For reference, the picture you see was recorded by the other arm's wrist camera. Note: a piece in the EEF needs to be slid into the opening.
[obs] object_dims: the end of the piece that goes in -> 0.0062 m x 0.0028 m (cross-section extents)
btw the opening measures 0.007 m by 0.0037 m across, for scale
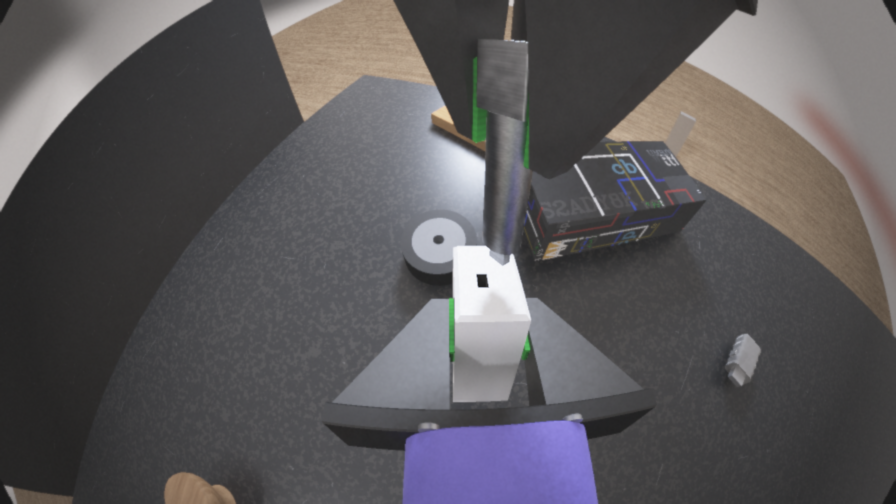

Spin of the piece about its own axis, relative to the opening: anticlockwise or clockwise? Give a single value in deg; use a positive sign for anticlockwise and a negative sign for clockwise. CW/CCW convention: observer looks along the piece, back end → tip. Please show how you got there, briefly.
Across its tip, its midline runs from (492, 254) to (506, 265)
Matched to the opening, that would run from (497, 252) to (500, 266)
So it's rolled about 35° anticlockwise
=> +35
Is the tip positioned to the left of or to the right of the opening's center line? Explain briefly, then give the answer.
Tip at (499, 259), opening at (482, 280)
Gap along the axis ≈ 8.2 mm
Pushed straight in, it lands at (496, 280)
Its miss has a component of 14.1 px to the right
Scale that way ≈ 3.19 px/mm
Offset = 14.1 / 3.19 = 4.4 mm
=> Right
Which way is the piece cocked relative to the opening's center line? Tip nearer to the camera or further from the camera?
Further
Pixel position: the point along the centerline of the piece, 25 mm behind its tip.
(507, 183)
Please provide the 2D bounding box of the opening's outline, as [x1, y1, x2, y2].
[475, 273, 489, 287]
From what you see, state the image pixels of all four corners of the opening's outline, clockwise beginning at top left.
(475, 273), (487, 273), (489, 287), (477, 287)
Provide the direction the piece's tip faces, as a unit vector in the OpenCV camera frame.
[0.02, 0.77, 0.64]
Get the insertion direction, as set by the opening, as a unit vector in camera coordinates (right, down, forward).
[0.00, 0.82, 0.57]
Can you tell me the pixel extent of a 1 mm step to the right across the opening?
3.2
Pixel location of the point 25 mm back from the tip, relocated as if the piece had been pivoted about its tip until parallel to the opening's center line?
(507, 180)
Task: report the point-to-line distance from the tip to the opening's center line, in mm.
4.5
